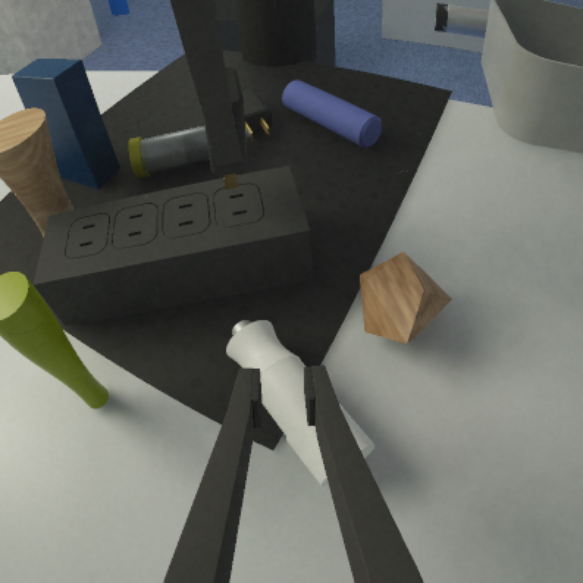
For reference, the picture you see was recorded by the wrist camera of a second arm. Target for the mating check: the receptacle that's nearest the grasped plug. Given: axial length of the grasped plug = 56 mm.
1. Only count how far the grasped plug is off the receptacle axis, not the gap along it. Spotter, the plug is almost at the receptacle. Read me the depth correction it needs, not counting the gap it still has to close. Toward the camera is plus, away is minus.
+7 mm

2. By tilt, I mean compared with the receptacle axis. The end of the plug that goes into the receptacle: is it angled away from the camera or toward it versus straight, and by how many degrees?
Away from the camera, 7.3°

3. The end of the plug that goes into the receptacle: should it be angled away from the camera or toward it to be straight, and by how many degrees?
Toward the camera, 7.3°

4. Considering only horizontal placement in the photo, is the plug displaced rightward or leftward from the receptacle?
It's displaced leftward.

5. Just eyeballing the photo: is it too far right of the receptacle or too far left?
It's too far left.
